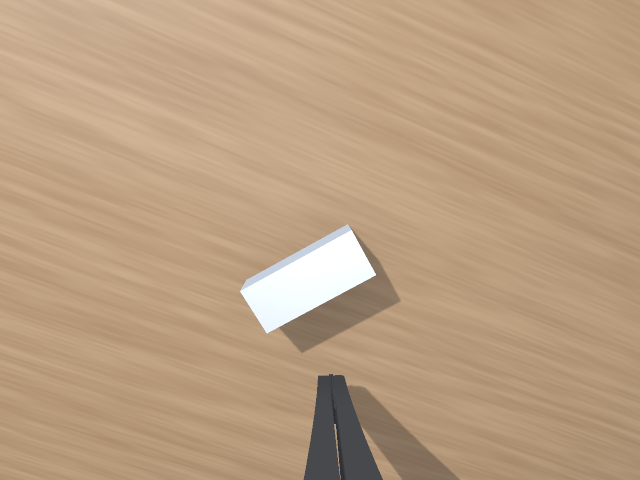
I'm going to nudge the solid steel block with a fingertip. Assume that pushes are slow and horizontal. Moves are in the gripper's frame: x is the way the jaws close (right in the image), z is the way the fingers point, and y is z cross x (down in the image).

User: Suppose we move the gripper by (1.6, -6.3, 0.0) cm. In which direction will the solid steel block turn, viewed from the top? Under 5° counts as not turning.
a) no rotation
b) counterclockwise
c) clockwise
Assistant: b

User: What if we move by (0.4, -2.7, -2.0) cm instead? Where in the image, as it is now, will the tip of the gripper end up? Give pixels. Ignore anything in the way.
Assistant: (345, 349)
